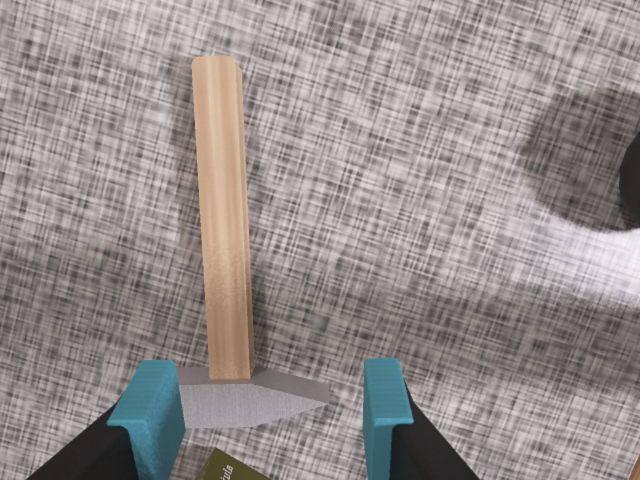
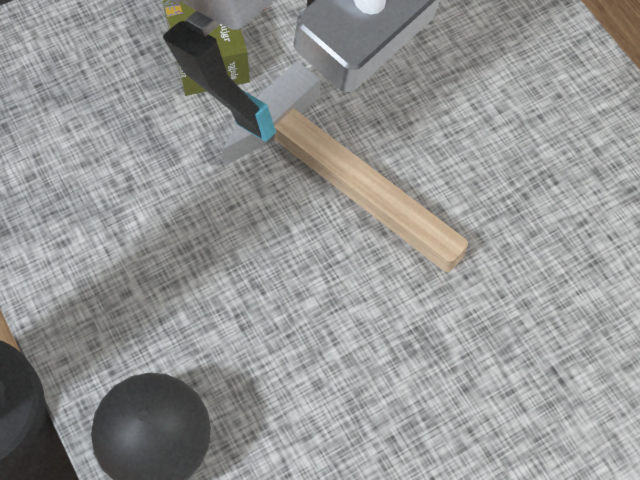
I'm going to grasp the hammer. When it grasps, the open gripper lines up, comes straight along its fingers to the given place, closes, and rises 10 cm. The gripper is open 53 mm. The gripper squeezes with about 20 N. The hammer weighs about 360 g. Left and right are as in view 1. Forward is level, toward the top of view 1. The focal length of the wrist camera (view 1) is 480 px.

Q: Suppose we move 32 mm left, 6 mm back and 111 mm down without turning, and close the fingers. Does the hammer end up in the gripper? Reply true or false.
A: true

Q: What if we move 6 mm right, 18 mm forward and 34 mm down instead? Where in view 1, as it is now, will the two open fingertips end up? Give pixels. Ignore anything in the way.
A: (224, 304) and (373, 303)
